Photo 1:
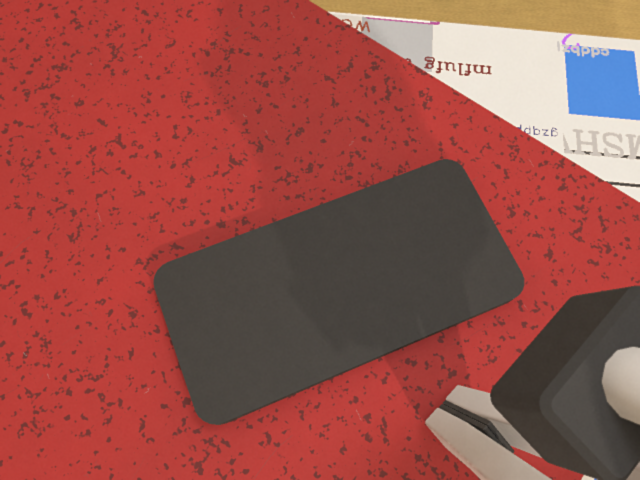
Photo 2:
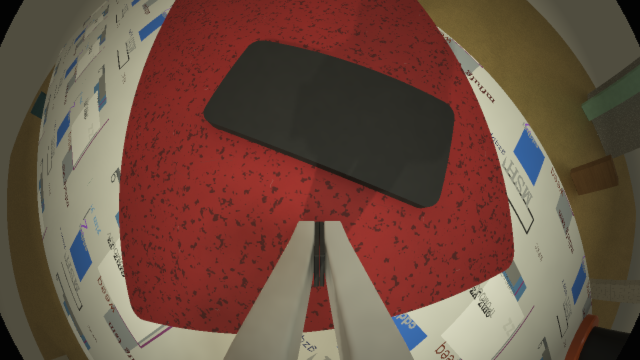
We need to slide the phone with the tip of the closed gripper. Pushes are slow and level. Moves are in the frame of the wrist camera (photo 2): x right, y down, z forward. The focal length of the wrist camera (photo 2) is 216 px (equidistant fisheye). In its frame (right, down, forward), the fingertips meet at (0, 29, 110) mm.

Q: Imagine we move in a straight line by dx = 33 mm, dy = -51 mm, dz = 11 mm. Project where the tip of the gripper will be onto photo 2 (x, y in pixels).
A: (376, 141)

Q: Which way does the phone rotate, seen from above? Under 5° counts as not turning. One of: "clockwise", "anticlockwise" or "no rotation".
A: anticlockwise

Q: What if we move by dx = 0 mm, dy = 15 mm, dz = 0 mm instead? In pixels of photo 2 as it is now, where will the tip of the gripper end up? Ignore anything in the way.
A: (319, 261)
